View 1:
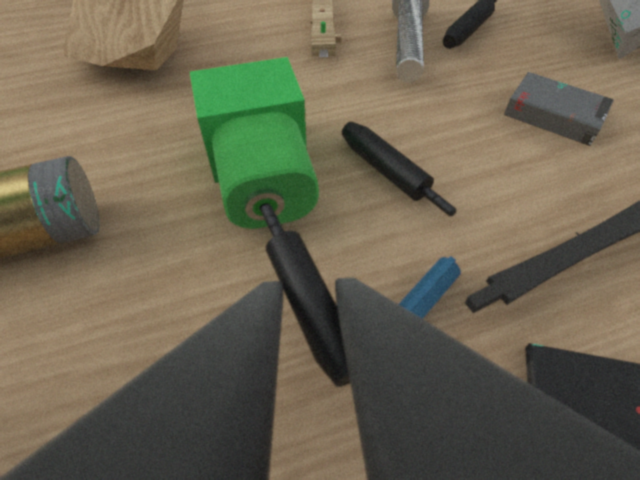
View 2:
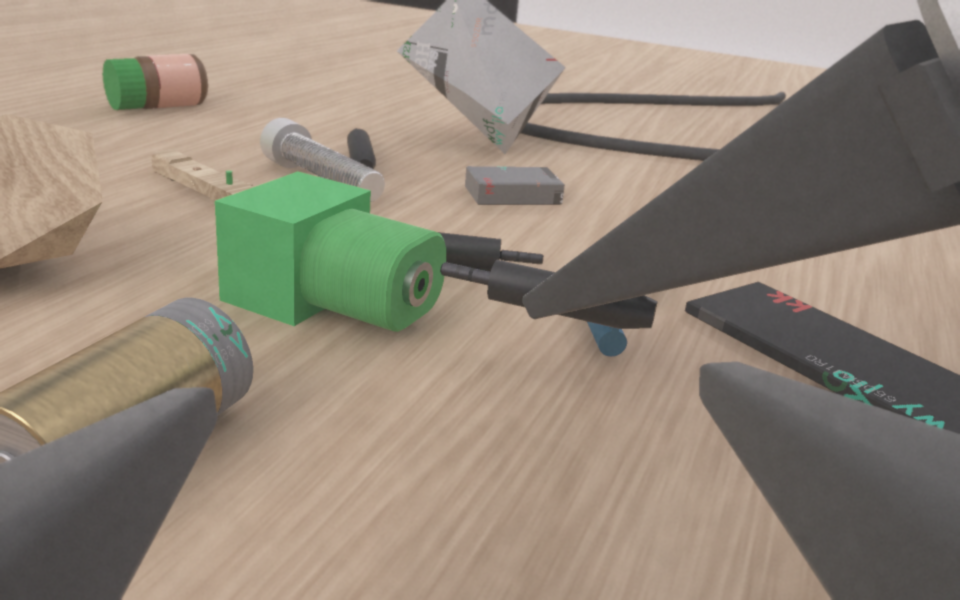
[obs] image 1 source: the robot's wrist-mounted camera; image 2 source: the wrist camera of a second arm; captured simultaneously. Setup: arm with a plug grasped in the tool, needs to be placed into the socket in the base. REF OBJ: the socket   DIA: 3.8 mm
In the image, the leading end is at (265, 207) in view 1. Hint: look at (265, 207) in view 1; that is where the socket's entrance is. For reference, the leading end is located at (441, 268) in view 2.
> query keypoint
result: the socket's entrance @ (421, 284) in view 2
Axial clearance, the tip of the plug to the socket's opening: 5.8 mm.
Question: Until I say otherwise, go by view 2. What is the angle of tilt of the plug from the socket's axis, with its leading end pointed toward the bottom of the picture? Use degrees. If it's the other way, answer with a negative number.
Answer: 4
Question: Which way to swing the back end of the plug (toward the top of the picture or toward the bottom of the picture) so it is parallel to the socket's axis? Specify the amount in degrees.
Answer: Down, 4°
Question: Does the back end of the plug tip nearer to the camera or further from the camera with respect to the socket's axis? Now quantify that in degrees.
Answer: Further, 8°
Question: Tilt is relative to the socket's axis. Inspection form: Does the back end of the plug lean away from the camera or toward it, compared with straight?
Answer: The back end leans 8° away from the camera.
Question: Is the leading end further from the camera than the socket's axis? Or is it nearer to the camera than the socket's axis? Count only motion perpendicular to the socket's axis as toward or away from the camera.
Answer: Nearer
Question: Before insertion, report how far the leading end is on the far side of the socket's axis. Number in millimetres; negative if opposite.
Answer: -3.1
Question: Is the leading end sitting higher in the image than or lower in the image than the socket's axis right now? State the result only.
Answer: Higher
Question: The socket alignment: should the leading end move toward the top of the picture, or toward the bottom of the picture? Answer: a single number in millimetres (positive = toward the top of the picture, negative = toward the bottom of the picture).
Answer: -5.6
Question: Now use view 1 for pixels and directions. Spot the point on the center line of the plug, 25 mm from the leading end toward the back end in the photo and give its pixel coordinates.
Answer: (298, 275)
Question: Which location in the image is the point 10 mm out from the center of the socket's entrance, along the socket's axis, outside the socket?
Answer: (271, 232)
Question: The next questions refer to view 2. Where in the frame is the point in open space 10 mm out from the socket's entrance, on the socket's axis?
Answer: (454, 294)
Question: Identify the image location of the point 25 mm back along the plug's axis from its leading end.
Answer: (535, 288)
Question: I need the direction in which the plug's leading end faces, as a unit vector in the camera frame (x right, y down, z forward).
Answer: [-0.94, -0.21, 0.25]
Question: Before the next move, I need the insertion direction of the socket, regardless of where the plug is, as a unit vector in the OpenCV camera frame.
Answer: [-0.88, -0.27, 0.38]
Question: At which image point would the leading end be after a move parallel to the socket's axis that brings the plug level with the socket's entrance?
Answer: (422, 262)
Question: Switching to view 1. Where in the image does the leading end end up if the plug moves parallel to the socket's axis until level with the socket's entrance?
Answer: (262, 193)
